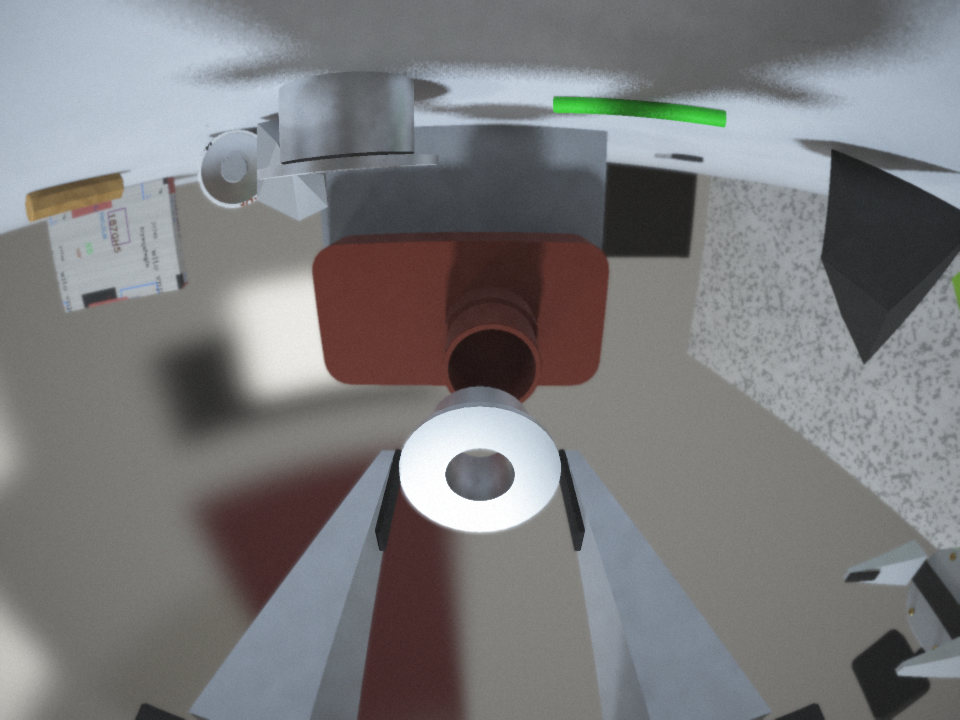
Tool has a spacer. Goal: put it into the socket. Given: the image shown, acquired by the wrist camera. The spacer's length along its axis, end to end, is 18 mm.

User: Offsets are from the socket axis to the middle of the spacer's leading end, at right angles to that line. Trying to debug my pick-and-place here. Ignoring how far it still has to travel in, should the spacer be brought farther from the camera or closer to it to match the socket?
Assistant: Closer
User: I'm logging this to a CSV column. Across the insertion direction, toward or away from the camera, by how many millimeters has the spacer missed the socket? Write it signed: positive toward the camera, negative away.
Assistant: -1
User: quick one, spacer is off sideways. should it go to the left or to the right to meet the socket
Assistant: to the right
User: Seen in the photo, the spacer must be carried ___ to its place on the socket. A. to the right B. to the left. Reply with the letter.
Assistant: A
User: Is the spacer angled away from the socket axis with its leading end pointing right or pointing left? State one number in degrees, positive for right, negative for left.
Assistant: 0
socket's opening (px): [492, 370]
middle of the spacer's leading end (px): [479, 432]
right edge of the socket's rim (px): [536, 369]
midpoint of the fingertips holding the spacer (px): [479, 460]
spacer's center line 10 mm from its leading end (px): [479, 455]
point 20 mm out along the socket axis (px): [493, 400]
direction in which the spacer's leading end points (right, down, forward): [0.00, -0.42, 0.91]
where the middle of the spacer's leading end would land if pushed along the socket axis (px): [480, 373]
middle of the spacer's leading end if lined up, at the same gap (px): [494, 429]
